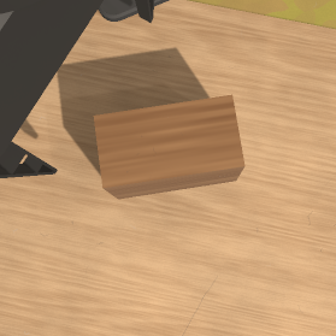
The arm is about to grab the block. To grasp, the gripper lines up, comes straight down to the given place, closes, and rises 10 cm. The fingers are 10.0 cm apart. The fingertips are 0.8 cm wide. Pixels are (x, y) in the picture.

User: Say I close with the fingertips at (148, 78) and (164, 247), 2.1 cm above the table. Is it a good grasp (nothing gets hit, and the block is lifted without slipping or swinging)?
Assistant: Yes
